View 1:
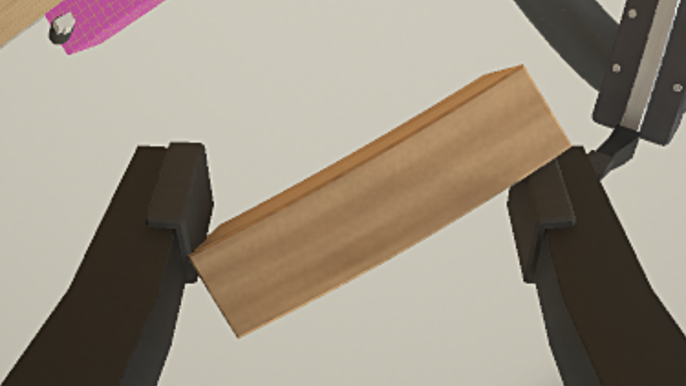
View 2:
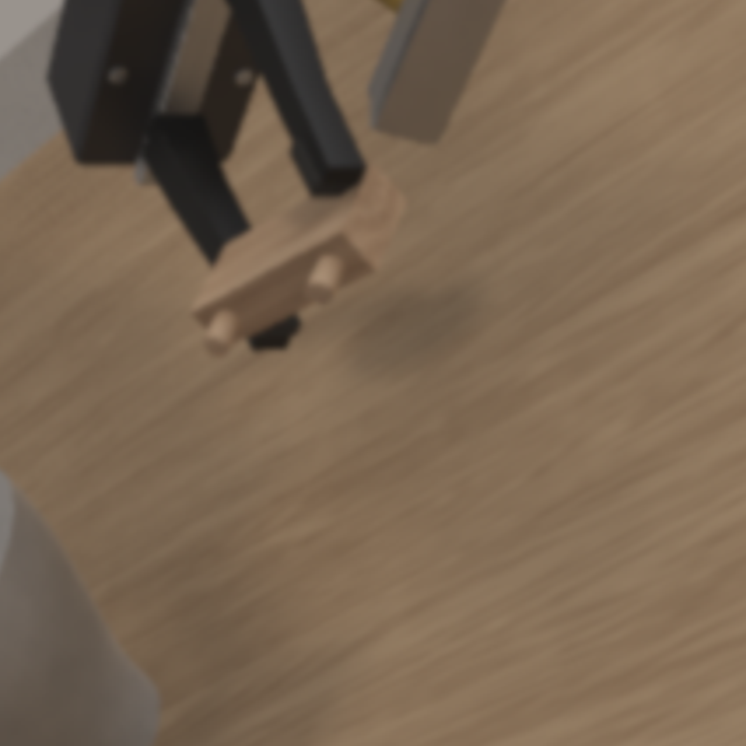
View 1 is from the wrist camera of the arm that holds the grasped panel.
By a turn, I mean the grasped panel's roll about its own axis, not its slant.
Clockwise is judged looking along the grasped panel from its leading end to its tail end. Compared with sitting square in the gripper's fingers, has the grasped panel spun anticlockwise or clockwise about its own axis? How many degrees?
clockwise, 30 degrees
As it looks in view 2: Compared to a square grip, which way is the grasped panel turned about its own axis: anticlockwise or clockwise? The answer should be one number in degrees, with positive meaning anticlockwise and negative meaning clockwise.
-30
